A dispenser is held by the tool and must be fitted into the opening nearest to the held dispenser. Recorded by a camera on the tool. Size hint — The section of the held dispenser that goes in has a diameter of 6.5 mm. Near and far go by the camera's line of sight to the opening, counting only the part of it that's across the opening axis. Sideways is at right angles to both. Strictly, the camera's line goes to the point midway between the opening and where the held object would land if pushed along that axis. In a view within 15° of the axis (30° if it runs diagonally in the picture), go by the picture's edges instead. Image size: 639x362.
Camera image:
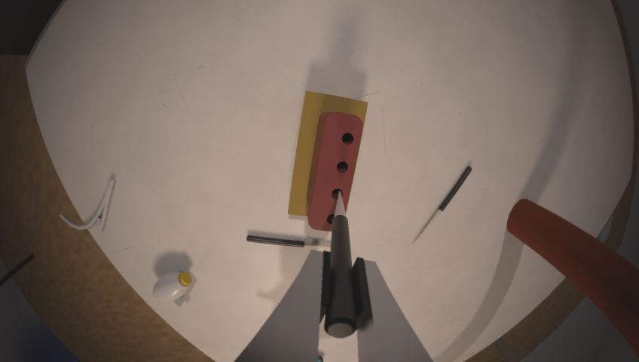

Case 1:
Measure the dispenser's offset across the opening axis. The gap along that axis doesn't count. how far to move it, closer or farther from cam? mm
farther, 3 mm
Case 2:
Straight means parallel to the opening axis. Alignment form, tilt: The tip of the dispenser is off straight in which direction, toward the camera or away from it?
The tip is off straight by 8° away from the camera.
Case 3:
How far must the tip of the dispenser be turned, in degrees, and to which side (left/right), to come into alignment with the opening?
6 degrees, left
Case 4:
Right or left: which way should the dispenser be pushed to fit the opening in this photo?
It should be pushed to the left.
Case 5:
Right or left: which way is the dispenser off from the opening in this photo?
It's off to the right.
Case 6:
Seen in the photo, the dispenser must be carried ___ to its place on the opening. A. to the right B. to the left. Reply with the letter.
B
